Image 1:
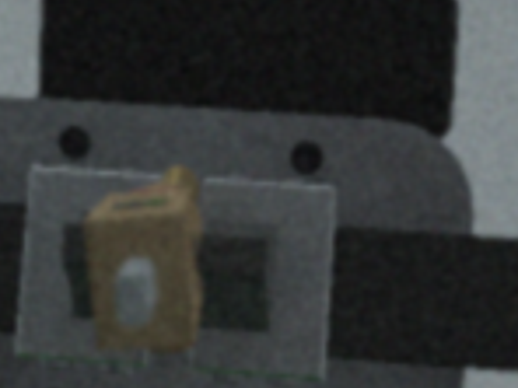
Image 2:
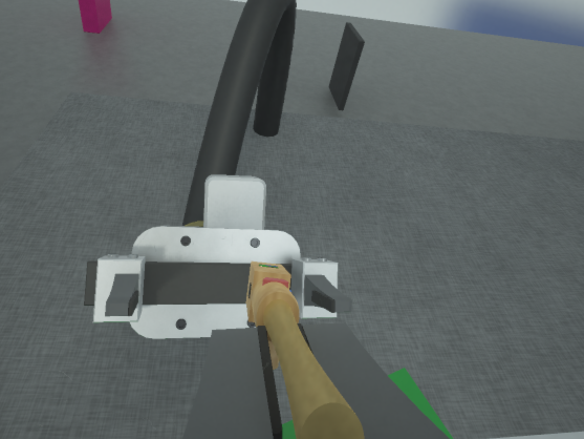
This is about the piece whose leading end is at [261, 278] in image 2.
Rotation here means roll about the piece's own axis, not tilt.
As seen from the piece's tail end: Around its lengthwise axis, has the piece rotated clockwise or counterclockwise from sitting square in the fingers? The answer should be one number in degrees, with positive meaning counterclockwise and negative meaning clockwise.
-8.9
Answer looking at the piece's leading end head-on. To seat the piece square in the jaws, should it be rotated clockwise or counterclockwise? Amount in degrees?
Clockwise, 8.9°
